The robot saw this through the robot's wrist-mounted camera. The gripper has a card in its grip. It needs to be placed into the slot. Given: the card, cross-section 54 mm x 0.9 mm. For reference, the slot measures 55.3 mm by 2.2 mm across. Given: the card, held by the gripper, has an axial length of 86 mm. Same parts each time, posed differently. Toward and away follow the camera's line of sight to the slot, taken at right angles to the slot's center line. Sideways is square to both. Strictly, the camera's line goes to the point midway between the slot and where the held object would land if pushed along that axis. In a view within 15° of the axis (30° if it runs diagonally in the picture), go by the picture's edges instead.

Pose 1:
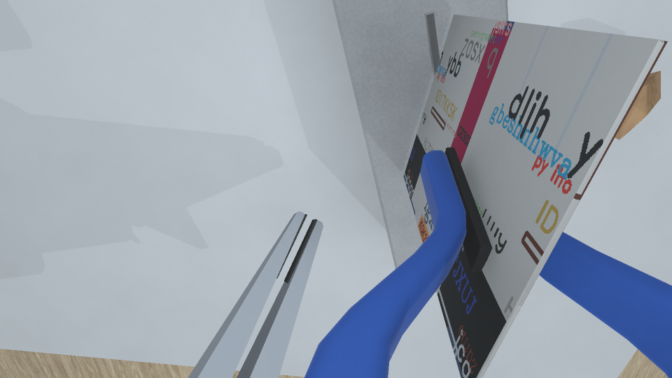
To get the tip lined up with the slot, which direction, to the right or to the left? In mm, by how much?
right, 5 mm

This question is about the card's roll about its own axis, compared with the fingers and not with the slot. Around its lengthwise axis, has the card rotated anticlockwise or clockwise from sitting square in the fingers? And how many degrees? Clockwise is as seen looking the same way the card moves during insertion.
clockwise, 12°

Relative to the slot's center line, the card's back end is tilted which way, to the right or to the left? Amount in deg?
left, 2°
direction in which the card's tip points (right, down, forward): [0.04, -0.44, 0.90]

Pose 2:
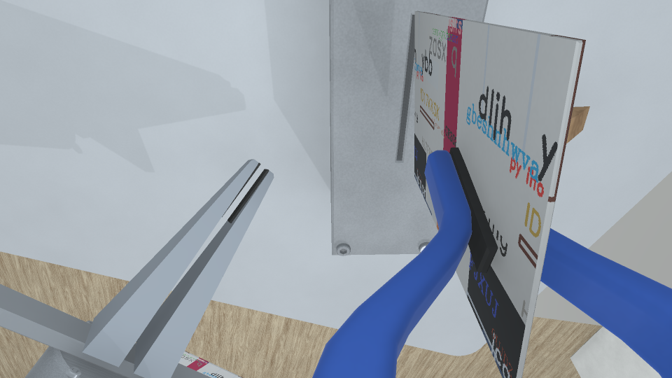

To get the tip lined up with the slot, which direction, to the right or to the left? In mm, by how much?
left, 2 mm

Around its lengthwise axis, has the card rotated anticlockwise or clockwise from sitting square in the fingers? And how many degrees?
anticlockwise, 5°
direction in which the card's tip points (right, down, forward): [0.00, -0.45, 0.89]

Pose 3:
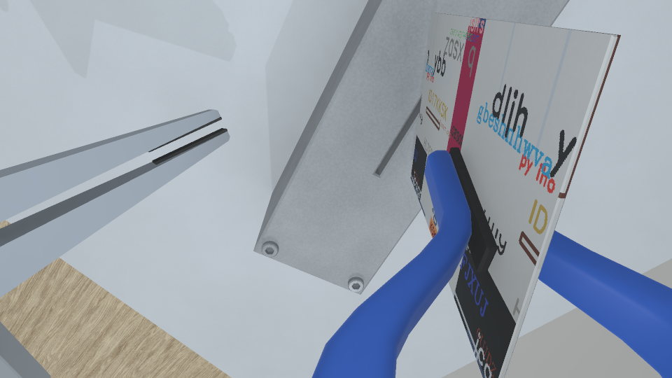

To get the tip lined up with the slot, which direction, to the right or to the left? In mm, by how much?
0 mm

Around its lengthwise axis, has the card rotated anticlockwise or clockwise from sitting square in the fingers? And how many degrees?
clockwise, 2°

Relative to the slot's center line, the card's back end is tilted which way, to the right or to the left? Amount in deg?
left, 1°
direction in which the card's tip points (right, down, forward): [0.03, -0.44, 0.90]
